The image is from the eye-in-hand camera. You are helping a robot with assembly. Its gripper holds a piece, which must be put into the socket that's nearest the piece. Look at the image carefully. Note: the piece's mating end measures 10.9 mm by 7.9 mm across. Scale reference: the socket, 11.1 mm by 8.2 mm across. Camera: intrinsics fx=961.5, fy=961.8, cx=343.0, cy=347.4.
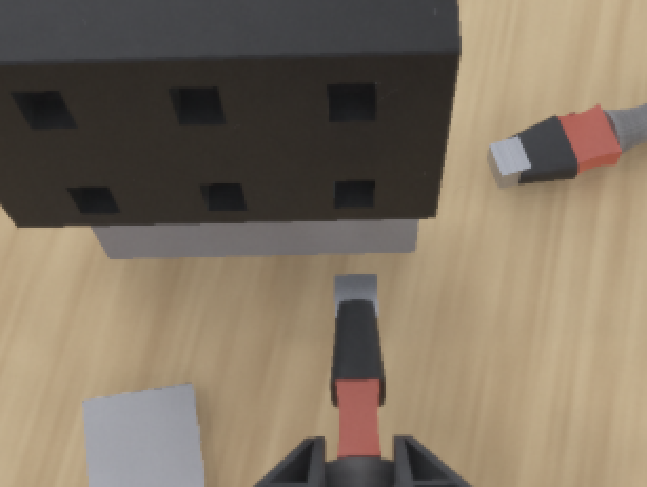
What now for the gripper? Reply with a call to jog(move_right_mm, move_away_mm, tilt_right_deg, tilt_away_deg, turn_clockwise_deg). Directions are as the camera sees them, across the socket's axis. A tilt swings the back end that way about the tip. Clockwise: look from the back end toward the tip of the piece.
jog(0.0, 0.0, 0, 0, 0)
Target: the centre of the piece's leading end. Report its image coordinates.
(355, 285)
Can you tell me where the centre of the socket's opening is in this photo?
(353, 194)
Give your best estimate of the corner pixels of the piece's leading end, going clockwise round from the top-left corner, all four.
(335, 274), (375, 273), (375, 295), (336, 296)
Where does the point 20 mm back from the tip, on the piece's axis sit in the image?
(357, 385)
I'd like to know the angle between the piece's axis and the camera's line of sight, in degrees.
67
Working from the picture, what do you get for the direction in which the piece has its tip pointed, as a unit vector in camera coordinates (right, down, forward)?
[-0.02, -0.94, 0.34]
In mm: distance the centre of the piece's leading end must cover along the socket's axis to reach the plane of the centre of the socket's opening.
19.6 mm
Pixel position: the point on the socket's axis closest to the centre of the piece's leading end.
(355, 285)
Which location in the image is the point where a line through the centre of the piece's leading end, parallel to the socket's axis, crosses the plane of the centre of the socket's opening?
(353, 194)
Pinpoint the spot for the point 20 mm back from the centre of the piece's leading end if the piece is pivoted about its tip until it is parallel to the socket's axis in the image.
(357, 385)
